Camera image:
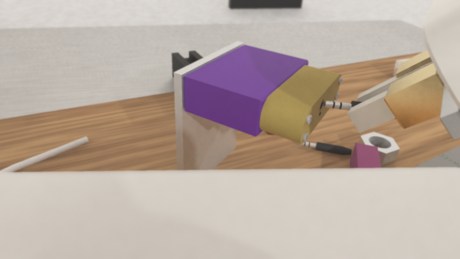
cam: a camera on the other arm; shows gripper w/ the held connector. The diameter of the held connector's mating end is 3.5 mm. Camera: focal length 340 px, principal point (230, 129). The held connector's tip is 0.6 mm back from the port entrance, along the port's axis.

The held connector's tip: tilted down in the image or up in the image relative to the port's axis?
Down
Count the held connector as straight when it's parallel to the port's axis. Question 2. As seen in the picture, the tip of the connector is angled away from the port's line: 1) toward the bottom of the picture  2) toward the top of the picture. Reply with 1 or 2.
1
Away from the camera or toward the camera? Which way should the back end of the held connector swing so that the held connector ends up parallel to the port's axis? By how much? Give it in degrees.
Unclear from this view: somewhere between 50° toward and 16° toward. A closer look or another angle would help.
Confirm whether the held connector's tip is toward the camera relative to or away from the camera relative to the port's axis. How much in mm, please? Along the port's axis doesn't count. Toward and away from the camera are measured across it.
Hard to tell from this view: somewhere between 8.0 mm toward and 4.0 mm away. A closer look or another angle would help.
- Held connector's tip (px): (324, 103)
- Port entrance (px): (321, 105)
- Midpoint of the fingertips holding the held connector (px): (359, 112)
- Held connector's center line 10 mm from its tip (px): (343, 106)
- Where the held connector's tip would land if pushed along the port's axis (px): (322, 103)
